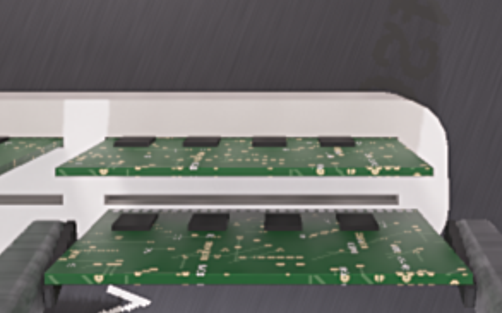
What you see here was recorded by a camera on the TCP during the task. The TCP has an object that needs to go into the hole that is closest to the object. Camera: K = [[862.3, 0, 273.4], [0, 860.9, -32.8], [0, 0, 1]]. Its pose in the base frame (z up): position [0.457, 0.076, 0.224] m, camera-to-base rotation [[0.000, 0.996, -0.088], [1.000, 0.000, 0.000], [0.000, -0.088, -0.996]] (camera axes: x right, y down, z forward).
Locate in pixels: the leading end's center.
(262, 212)

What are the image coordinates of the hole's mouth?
(251, 199)

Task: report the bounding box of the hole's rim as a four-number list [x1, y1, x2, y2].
[105, 194, 397, 205]

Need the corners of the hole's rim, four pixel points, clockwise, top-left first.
(105, 194), (397, 194), (397, 205), (105, 205)

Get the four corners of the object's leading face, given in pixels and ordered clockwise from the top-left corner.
(114, 208), (411, 208), (411, 215), (114, 215)

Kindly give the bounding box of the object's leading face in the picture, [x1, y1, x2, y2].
[114, 208, 411, 215]

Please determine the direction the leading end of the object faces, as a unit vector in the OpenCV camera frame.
[0.00, 0.09, 1.00]

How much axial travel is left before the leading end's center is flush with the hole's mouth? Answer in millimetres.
Unclear from nearly end-on: probably 0 to 17 mm. A side view would settle it.

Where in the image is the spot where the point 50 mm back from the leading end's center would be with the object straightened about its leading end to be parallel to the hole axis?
(258, 276)

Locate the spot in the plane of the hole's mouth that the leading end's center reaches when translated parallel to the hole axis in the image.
(263, 203)

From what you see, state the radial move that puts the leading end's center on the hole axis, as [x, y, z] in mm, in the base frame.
[-0.8, -2.7, 0.0]

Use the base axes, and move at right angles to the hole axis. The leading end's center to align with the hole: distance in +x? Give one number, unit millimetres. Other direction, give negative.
-1

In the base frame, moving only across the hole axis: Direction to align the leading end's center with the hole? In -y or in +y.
-y

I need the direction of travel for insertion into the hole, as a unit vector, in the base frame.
[0.00, 0.00, -1.00]

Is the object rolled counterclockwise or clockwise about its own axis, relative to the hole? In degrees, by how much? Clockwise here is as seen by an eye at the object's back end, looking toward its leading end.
0.0°
